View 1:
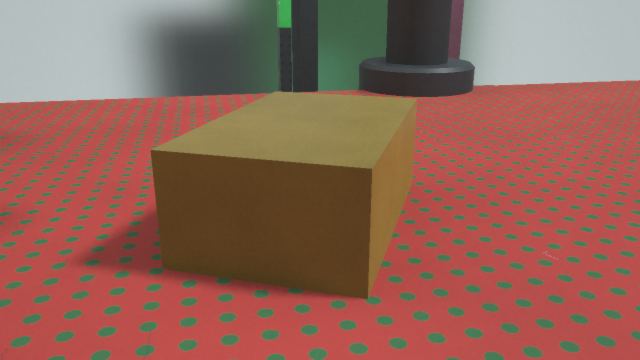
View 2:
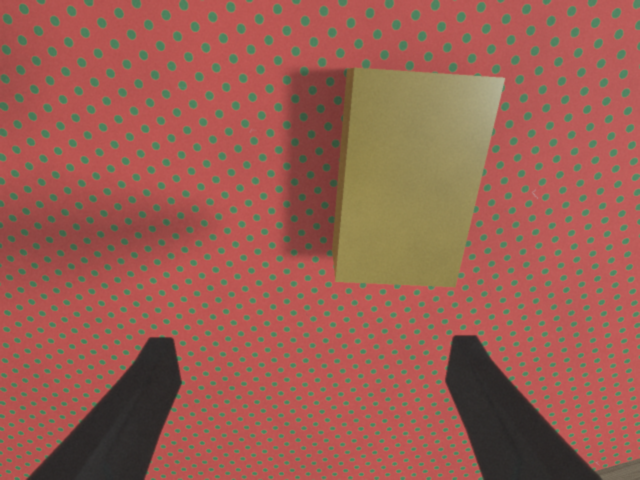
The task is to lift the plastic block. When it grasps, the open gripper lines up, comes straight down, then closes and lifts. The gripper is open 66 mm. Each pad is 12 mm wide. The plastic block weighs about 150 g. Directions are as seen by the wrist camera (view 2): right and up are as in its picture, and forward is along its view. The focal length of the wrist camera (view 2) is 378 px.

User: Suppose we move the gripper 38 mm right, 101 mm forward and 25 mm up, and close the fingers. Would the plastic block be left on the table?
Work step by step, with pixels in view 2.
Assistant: Open fingertips: (326, 248) and (454, 247)
Their height above the table: 10 mm
Way in: clear.
The fingers overlap it by 24 mm from their tips.
Width at the pads: 56 mm
Once gripped, the pads press on it head-on.
Weight: about 150 g
Center of mass: (402, 180), 37 mm horizontally from the middle of where it's gripped
The pads can hold that.
Answer: No.
